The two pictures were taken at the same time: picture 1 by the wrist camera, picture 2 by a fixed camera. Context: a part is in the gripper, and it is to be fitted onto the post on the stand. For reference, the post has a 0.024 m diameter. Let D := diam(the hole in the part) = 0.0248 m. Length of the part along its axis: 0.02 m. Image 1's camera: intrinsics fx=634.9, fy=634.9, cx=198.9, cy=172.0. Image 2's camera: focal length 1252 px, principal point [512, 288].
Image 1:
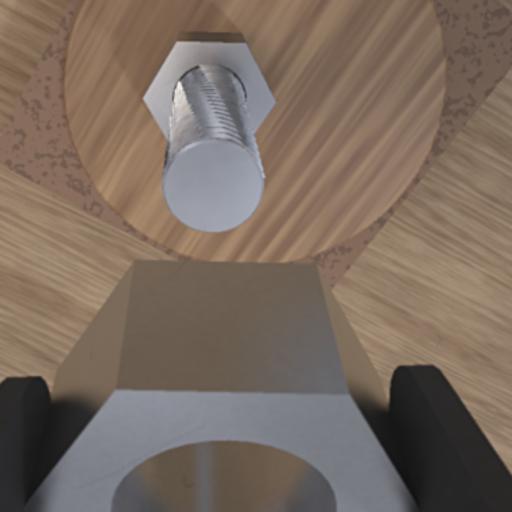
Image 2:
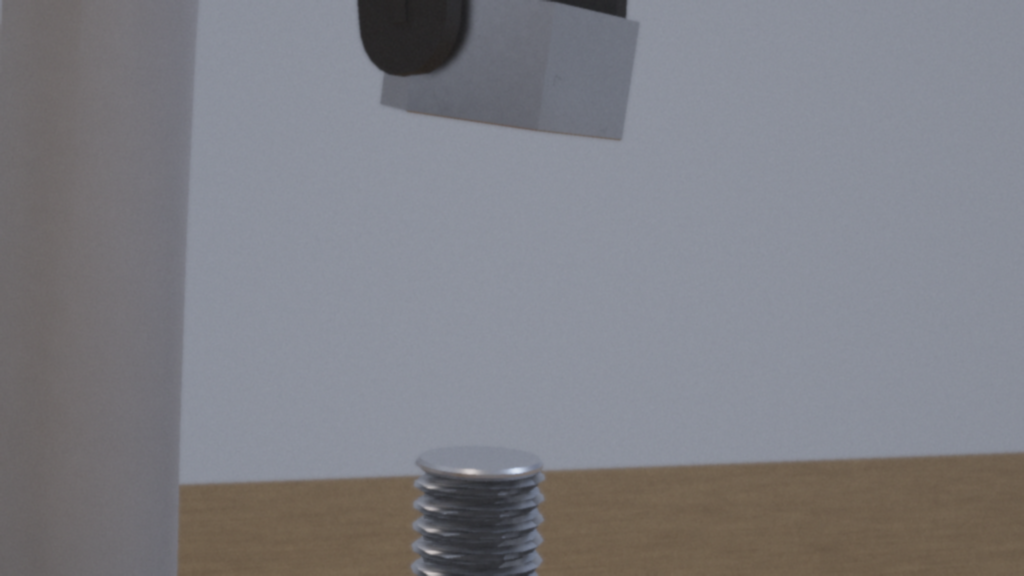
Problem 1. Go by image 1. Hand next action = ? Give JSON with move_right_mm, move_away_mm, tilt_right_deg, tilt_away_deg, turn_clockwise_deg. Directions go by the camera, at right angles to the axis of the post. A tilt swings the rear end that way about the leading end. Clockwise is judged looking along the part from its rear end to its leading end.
{"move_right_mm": 0.1, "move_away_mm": -1.7, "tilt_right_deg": 0, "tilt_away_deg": -8, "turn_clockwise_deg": 0}
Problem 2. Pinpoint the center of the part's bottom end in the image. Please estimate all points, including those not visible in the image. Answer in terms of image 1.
[218, 372]
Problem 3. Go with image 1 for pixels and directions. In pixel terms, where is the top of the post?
[212, 188]
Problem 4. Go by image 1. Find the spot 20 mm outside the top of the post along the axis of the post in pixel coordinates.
[214, 229]
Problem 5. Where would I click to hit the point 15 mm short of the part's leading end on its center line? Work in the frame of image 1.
[222, 470]
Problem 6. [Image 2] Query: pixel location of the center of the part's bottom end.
[498, 123]
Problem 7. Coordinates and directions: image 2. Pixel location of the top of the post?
[480, 457]
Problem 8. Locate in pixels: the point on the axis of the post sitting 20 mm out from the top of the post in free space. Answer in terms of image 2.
[483, 347]
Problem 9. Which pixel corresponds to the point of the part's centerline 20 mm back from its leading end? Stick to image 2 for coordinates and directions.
[514, 8]
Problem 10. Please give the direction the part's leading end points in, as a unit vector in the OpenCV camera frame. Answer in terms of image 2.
[-0.14, 0.98, 0.15]
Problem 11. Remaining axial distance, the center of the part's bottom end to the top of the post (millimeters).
60.0 mm
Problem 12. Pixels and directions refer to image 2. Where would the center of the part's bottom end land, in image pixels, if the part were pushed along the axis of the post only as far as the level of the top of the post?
[486, 458]
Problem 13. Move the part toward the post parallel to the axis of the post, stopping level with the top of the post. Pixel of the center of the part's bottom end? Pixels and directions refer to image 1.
[212, 195]
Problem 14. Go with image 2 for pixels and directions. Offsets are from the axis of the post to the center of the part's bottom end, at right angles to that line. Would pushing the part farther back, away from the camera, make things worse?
No
